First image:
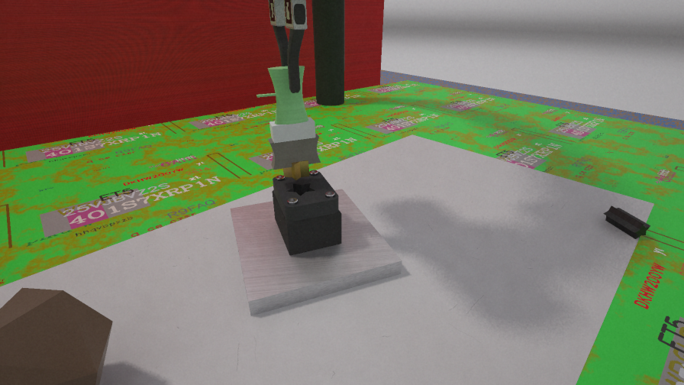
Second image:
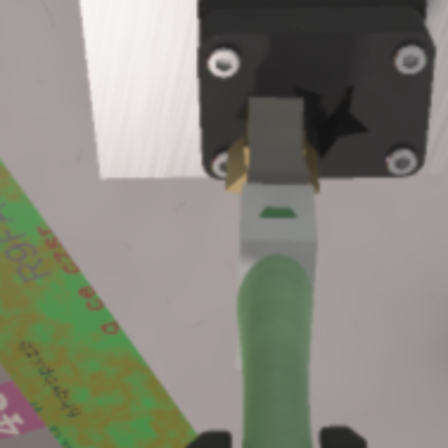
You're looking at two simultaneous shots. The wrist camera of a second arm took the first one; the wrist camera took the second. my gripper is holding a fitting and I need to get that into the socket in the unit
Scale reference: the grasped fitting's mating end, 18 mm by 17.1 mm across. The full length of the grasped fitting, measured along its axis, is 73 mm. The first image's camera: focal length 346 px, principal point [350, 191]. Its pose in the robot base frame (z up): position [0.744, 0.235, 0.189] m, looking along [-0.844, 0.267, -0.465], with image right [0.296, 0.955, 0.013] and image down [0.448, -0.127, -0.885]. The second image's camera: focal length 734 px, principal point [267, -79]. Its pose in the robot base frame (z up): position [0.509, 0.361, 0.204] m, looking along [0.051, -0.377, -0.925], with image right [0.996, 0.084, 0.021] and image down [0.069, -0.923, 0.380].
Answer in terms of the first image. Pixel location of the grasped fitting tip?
[297, 175]
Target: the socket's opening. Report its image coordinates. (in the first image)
[301, 188]
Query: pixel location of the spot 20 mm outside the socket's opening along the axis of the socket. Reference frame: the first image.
[299, 162]
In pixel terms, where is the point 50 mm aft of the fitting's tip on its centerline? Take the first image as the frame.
[290, 104]
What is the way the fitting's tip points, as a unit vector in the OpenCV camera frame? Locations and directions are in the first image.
[0.02, 0.89, 0.46]
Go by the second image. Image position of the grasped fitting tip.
[272, 137]
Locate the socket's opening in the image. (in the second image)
[322, 119]
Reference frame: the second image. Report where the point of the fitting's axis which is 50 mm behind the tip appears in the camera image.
[276, 380]
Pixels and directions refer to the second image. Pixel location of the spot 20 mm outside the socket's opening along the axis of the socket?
[332, 188]
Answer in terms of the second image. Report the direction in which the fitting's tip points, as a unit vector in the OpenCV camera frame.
[0.00, -0.41, 0.91]
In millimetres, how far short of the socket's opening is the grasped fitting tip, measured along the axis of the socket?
5.7 mm
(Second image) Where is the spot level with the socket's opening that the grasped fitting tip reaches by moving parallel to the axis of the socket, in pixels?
[271, 119]
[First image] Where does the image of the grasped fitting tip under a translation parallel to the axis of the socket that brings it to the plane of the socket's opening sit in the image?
[297, 182]
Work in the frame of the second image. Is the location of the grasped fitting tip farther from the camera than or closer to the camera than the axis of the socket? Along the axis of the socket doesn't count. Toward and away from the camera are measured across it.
closer
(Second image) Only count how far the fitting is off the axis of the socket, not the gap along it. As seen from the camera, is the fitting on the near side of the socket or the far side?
near
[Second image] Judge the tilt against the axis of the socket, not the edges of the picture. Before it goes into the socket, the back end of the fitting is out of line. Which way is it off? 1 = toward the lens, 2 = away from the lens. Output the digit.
2
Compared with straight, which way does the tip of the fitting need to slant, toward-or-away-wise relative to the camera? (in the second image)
Away from the camera
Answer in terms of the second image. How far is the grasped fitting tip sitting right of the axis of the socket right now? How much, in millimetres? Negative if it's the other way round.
-10.6
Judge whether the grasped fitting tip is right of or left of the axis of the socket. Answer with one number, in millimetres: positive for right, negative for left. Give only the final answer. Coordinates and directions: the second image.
-10.6
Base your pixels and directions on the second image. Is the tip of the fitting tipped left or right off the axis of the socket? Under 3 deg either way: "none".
none
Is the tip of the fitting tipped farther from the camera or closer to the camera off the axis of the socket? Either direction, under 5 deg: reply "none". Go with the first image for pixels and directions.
none
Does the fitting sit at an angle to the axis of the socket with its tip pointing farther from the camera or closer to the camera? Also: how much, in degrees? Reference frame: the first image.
closer, 0.6 deg
